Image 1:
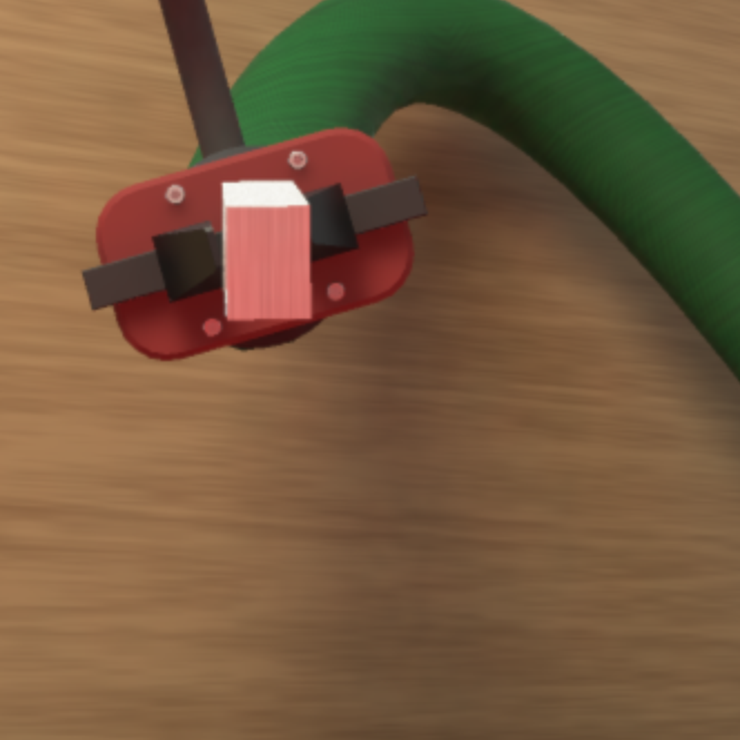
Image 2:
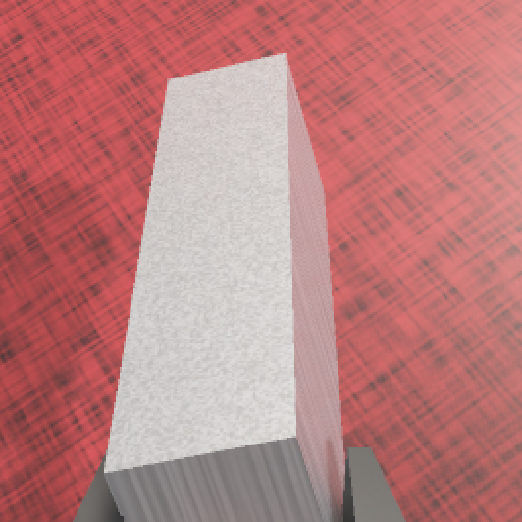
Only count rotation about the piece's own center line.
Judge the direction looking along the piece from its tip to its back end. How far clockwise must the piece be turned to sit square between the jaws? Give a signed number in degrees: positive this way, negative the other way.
-15.0
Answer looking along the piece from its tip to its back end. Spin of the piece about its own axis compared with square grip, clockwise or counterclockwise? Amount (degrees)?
clockwise, 15.0°
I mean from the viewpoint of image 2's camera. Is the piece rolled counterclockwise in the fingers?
yes
